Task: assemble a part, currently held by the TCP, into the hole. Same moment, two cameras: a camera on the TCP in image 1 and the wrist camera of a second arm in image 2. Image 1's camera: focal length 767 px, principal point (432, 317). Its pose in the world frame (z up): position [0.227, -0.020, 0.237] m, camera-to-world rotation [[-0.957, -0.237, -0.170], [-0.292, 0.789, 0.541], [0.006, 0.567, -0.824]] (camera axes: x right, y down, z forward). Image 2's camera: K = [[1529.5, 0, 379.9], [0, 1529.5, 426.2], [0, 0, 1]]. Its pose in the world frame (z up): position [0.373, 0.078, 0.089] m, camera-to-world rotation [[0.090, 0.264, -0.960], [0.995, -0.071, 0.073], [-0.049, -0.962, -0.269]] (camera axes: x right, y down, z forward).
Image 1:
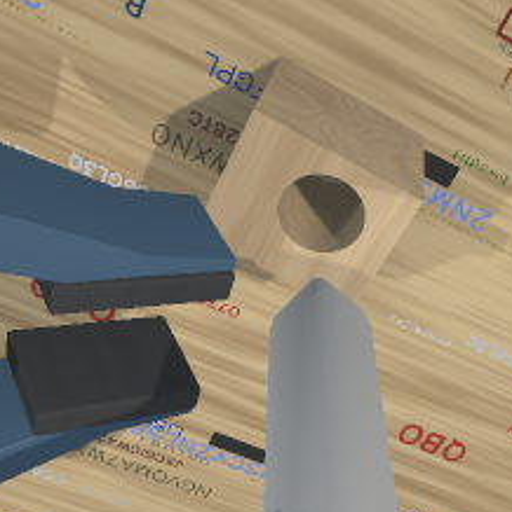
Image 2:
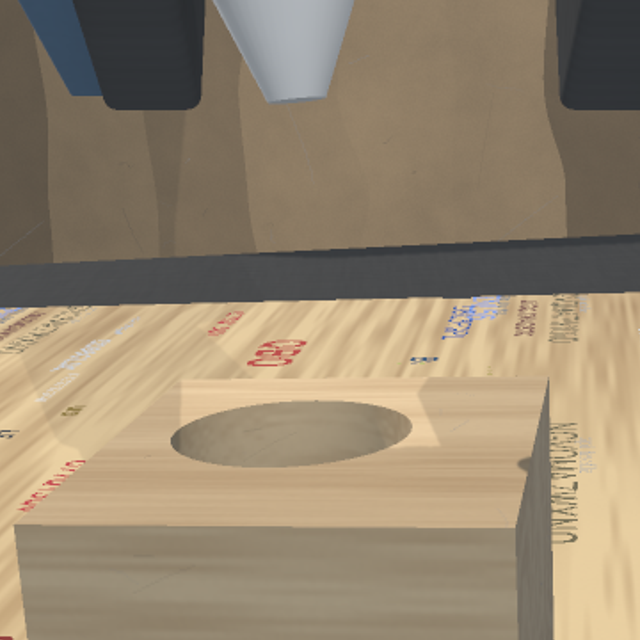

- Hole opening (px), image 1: (321, 214)
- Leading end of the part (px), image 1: (318, 287)
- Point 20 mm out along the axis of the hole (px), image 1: (312, 250)
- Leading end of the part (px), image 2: (296, 100)
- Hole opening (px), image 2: (291, 431)
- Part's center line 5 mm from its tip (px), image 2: (291, 47)
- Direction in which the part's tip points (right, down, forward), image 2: [0.10, 0.99, 0.14]
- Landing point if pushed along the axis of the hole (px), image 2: (316, 420)
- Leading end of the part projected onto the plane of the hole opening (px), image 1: (331, 226)
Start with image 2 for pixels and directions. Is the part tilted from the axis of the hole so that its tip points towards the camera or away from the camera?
Towards
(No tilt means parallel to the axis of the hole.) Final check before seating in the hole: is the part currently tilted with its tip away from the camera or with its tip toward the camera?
It is tilted with its tip 8° toward the camera.
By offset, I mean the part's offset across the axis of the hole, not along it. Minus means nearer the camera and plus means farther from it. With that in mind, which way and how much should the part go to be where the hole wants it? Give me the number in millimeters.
-3.5 mm
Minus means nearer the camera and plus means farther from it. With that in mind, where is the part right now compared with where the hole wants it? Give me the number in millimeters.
+3.5 mm
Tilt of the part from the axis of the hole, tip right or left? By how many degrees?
2° right
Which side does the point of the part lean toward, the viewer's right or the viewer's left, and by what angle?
The viewer's right, 2°
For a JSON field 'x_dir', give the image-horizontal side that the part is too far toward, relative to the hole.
right
